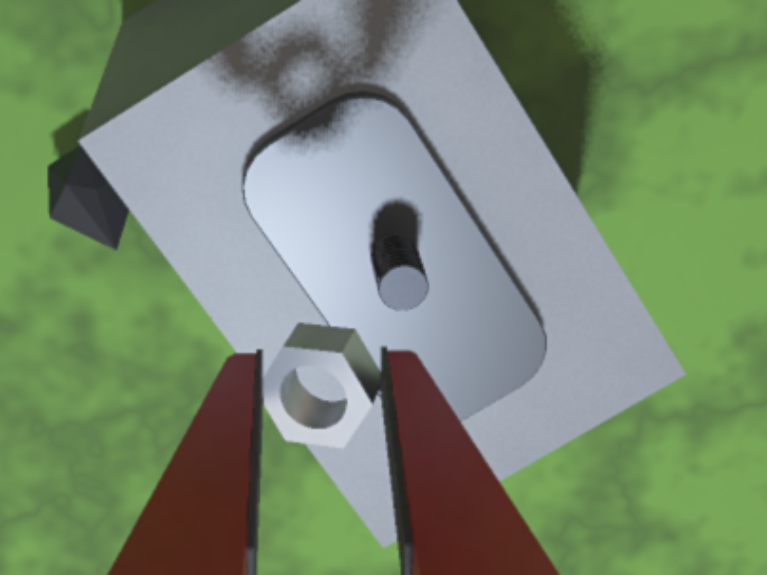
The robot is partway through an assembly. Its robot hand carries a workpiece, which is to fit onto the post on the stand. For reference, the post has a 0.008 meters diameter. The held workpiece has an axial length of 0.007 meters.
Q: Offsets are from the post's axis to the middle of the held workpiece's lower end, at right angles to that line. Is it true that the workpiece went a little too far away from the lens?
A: No

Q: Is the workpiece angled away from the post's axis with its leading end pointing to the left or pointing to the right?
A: right

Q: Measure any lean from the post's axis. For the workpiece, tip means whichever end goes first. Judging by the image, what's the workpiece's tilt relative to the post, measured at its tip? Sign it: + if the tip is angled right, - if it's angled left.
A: 19°

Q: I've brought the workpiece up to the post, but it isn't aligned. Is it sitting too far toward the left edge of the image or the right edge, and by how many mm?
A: The left edge, 12 mm

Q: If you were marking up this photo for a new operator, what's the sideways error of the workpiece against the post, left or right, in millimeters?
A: Left, 12 mm
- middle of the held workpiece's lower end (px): [328, 370]
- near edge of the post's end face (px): [399, 266]
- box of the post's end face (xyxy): [378, 265, 428, 311]
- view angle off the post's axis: 28 degrees
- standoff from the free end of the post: 31 mm
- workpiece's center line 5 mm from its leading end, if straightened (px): [331, 391]
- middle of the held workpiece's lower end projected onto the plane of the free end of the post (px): [314, 264]
